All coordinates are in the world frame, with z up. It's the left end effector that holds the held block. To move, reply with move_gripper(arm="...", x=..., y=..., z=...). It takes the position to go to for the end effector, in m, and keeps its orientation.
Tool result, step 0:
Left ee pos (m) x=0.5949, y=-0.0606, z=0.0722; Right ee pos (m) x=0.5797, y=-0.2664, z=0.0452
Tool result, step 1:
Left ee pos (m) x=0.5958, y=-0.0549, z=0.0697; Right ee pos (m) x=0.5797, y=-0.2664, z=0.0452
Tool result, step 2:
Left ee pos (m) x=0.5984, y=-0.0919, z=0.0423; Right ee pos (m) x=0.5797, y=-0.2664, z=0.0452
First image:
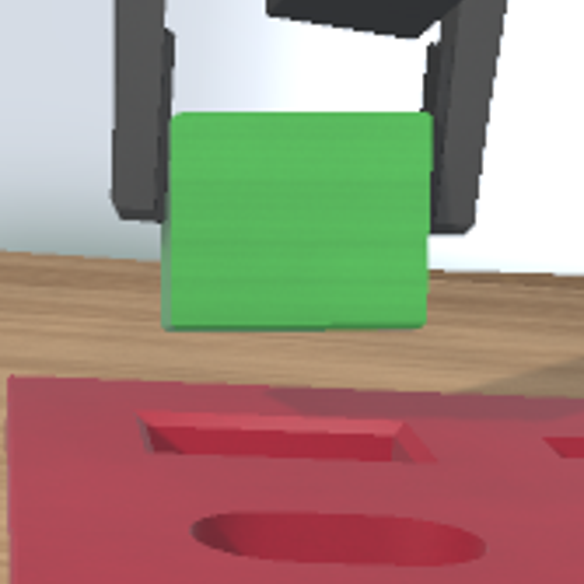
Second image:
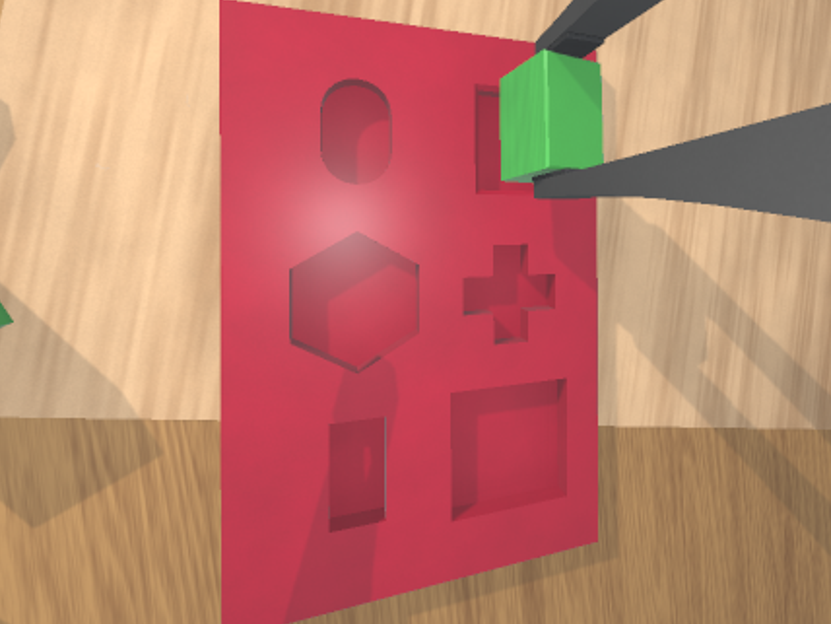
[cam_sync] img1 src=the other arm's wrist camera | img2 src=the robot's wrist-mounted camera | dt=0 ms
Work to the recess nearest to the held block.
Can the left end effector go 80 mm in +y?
move_gripper(arm="left", x=0.5984, y=-0.0119, z=0.0423)

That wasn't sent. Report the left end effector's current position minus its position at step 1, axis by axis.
x=0.0026, y=-0.0370, z=-0.0274
